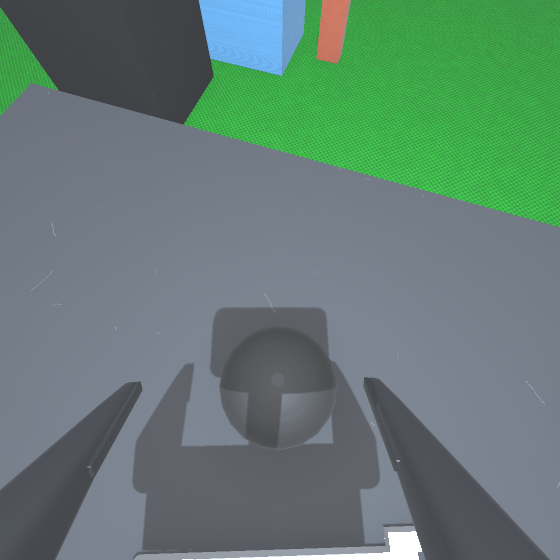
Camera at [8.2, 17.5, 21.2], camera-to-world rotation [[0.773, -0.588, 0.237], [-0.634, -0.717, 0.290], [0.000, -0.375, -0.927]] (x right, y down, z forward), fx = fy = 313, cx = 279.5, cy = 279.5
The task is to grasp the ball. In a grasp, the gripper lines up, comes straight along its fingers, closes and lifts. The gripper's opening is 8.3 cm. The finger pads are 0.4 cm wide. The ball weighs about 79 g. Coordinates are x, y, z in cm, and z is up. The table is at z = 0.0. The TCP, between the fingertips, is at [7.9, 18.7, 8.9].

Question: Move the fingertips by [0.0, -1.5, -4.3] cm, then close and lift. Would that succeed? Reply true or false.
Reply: false

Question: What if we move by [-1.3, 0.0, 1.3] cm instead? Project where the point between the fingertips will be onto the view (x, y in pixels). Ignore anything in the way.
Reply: [217, 407]

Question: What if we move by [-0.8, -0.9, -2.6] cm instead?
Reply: [255, 415]
